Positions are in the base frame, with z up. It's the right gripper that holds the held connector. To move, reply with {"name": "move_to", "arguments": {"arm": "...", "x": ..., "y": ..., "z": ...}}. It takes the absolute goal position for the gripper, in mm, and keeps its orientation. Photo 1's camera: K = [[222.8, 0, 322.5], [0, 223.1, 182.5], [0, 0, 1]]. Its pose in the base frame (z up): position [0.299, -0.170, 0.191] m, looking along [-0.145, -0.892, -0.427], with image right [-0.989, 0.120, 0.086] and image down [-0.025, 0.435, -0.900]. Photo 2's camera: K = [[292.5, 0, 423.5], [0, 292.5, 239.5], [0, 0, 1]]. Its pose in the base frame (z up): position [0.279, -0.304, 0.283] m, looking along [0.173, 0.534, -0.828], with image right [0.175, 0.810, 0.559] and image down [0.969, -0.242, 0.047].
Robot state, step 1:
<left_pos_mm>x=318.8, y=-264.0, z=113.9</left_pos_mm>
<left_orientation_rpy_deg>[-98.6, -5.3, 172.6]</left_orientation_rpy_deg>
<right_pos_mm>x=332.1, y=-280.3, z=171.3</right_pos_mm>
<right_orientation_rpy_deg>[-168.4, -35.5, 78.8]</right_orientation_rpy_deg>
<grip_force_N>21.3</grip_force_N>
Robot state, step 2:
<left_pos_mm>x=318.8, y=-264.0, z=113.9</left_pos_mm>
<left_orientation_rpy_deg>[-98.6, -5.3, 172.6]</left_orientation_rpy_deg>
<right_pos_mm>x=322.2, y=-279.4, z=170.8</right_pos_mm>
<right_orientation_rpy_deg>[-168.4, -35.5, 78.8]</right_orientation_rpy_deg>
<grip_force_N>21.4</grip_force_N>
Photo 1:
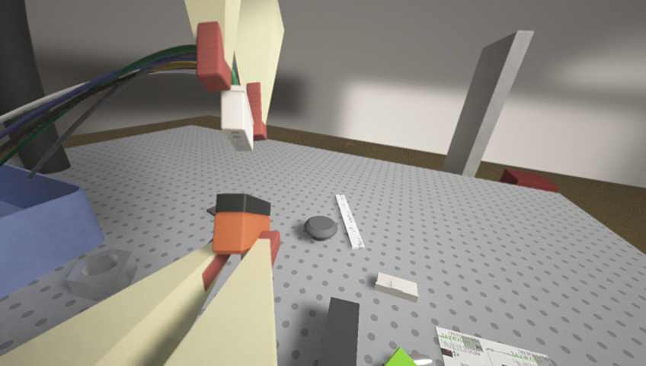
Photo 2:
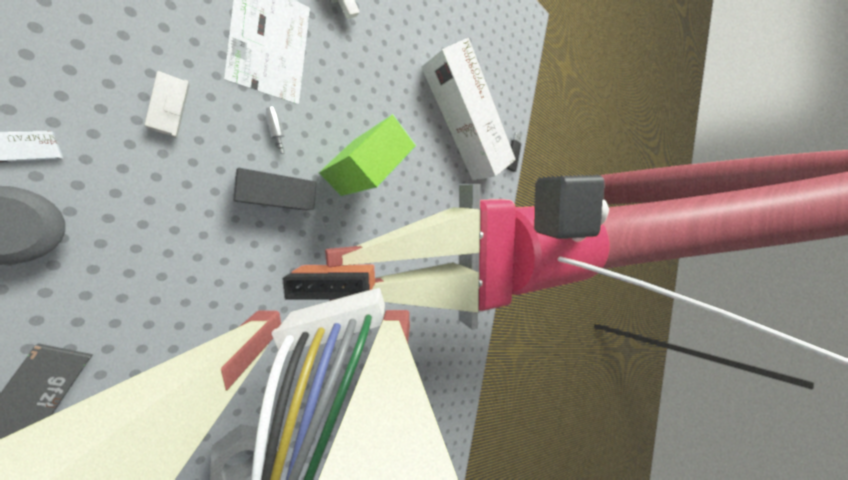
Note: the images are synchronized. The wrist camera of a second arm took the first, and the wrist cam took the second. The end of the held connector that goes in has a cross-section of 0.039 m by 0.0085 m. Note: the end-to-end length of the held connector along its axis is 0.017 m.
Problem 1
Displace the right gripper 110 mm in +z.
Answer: {"name": "move_to", "arguments": {"arm": "right", "x": 322.2, "y": -279.4, "z": 280.8}}
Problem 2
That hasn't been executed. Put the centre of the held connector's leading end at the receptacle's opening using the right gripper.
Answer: {"name": "move_to", "arguments": {"arm": "right", "x": 319.4, "y": -276.6, "z": 142.6}}
